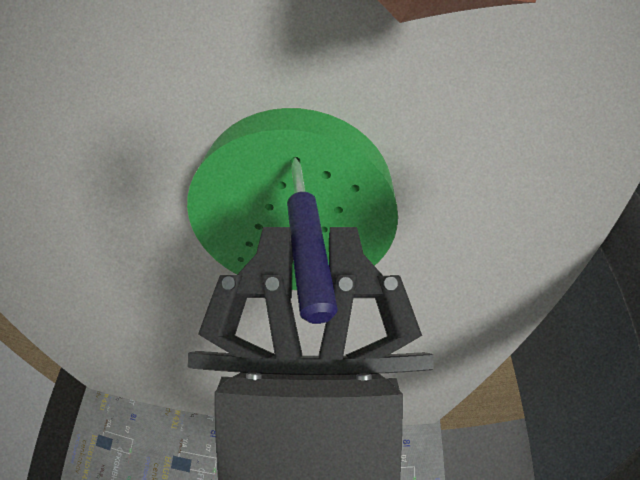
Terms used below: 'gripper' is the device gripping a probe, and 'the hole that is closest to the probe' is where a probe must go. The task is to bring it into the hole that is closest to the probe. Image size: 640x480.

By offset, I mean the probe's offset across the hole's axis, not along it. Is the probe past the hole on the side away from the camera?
No

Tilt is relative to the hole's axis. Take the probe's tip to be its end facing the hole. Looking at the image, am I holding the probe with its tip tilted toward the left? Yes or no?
Yes
